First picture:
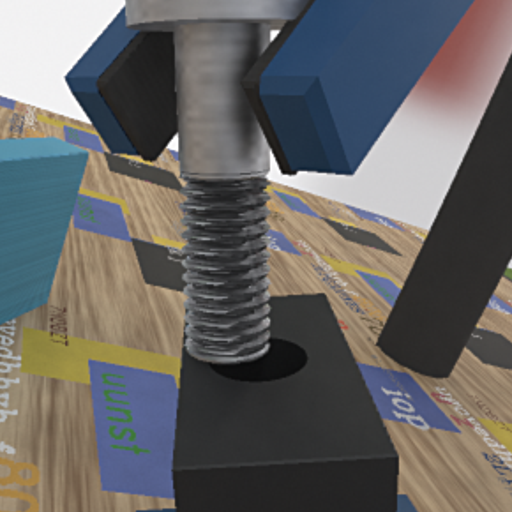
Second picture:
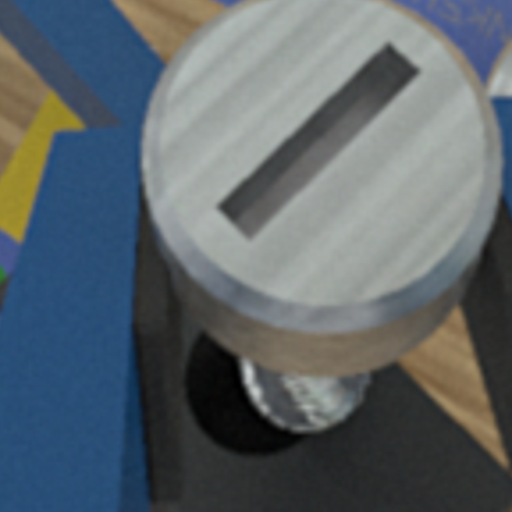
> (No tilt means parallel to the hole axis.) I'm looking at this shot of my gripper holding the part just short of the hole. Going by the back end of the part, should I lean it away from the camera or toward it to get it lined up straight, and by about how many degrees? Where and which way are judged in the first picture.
Toward the camera, 3°
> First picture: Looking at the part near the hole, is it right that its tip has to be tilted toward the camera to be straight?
No
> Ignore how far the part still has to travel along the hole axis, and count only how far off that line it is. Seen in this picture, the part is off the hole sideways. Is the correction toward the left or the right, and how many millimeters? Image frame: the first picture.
Toward the right, 4.1 mm
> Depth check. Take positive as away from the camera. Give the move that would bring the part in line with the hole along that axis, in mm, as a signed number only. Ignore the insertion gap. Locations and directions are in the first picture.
-2.3
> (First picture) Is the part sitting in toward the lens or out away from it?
out
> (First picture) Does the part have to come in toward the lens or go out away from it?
in
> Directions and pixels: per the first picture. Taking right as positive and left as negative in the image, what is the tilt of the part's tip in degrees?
-2°
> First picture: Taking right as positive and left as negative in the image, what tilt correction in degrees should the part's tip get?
2°
